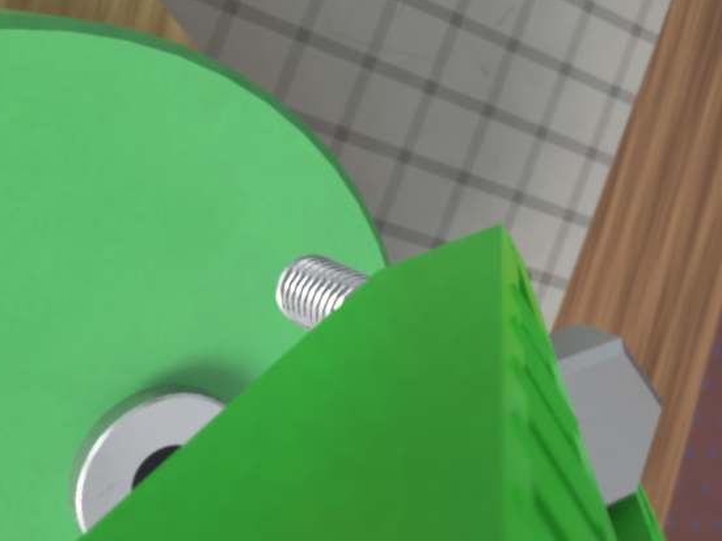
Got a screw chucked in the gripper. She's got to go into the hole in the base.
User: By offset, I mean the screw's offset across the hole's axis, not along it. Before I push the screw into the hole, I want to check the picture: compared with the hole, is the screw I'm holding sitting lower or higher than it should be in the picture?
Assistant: higher

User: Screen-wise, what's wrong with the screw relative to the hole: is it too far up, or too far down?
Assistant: It's too far up on the screen.

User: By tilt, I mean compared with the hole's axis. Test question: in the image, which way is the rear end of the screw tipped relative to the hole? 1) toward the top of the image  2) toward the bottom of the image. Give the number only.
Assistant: 1

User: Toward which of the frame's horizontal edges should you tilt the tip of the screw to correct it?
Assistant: Toward the top edge

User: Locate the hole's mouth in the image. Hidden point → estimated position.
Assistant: (168, 481)

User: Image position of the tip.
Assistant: (307, 287)

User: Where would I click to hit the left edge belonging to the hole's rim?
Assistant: (131, 491)

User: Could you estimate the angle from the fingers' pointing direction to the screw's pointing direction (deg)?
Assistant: 41 degrees

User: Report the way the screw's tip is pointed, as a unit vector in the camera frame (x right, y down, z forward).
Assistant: [-0.56, -0.05, 0.83]

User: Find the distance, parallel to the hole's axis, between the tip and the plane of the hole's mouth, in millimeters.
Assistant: 13.0 mm

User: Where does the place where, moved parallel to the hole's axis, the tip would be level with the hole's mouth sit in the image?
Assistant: (262, 262)
